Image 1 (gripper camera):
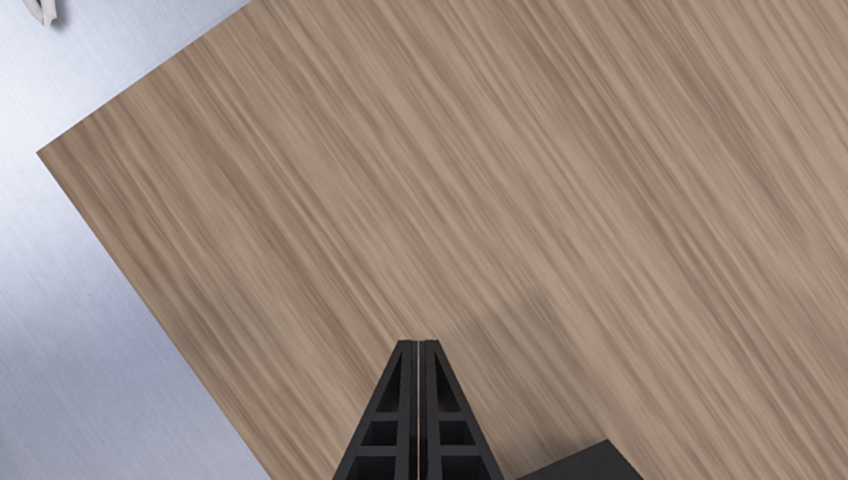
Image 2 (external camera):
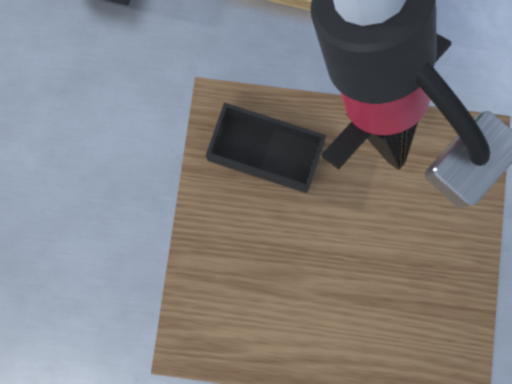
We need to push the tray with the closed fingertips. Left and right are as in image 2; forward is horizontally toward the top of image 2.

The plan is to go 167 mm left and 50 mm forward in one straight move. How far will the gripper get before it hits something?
All the way
